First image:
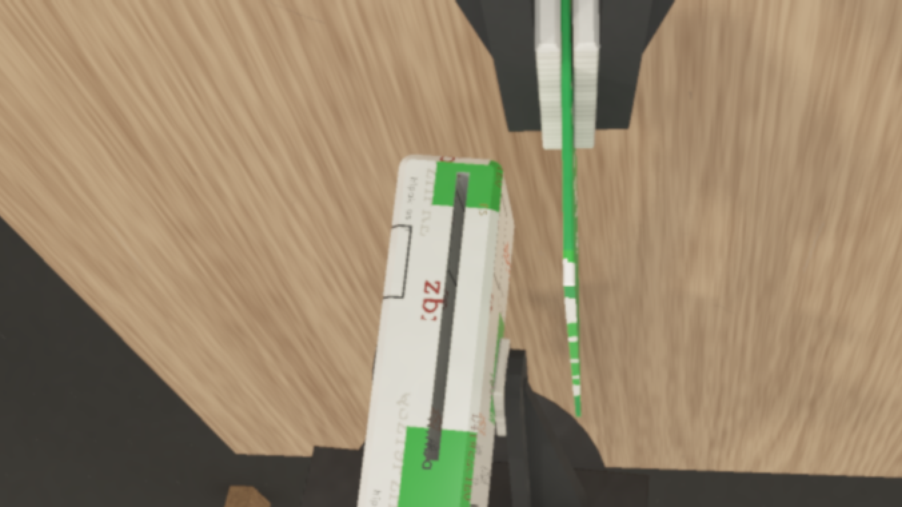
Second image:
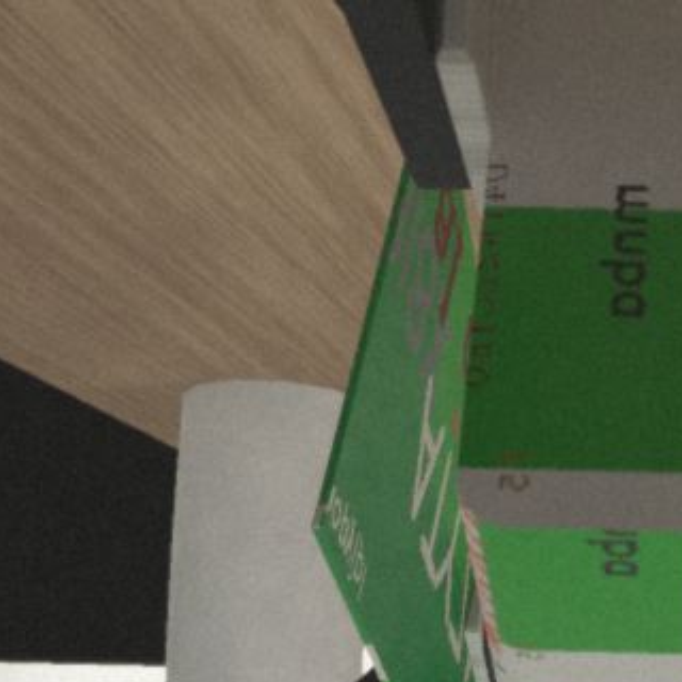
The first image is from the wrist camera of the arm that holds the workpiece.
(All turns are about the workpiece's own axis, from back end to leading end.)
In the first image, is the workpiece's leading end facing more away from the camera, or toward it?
away
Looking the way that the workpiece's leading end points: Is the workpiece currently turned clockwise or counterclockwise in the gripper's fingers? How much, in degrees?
0 deg
